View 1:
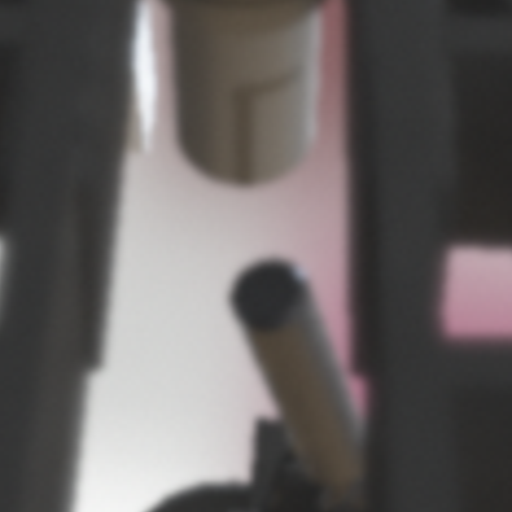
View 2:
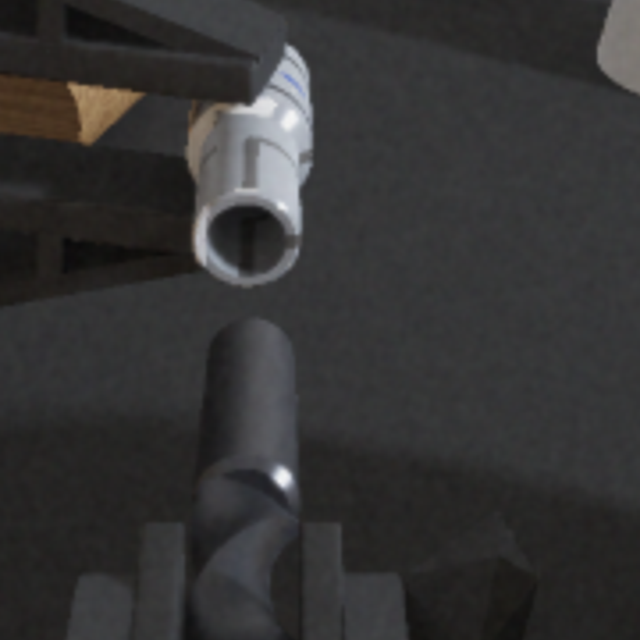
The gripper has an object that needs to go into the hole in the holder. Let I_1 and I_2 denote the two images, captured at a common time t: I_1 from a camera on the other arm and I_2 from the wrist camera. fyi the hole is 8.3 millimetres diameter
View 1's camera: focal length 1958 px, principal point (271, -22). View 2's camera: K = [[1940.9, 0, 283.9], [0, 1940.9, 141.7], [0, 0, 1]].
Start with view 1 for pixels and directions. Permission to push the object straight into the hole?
Not yet. Tilt the object's tail end 11.9° to the left, pivoting on its leading end. Move the object 2.0 mm to the left and 0.7 mm toward the viewer. Then push it straight in.
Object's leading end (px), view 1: (268, 290)
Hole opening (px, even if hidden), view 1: (244, 130)
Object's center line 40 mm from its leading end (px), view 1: (343, 473)
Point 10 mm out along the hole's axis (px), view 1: (244, 196)
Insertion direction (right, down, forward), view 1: [0.01, -0.61, -0.79]
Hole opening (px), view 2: (246, 240)
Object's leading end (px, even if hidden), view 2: (251, 357)
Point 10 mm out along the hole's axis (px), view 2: (244, 286)
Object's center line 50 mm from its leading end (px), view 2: (242, 601)
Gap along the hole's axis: 27.2 mm
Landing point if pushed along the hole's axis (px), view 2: (254, 223)
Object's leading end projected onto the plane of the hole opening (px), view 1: (270, 122)
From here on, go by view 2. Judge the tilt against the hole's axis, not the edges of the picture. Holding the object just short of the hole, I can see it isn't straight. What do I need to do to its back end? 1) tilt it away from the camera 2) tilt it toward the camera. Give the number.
1
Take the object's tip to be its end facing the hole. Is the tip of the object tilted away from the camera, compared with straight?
Yes
